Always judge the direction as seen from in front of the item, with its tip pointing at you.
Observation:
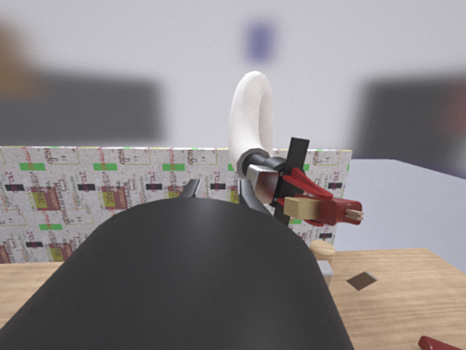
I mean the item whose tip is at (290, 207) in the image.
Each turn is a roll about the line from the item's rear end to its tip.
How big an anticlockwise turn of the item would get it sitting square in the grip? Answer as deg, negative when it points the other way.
-15

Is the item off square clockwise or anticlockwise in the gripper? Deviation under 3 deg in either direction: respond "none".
Anticlockwise

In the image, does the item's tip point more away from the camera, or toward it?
Toward
